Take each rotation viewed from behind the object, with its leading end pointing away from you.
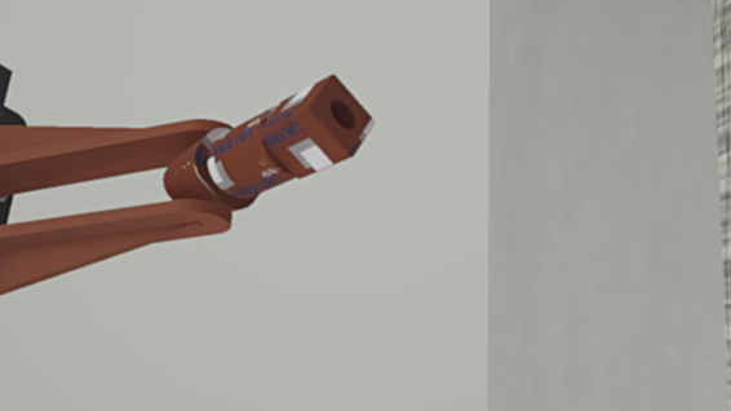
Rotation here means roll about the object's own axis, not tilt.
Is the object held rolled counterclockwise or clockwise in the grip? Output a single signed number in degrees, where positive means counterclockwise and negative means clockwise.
+30
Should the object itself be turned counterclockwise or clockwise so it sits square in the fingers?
Clockwise
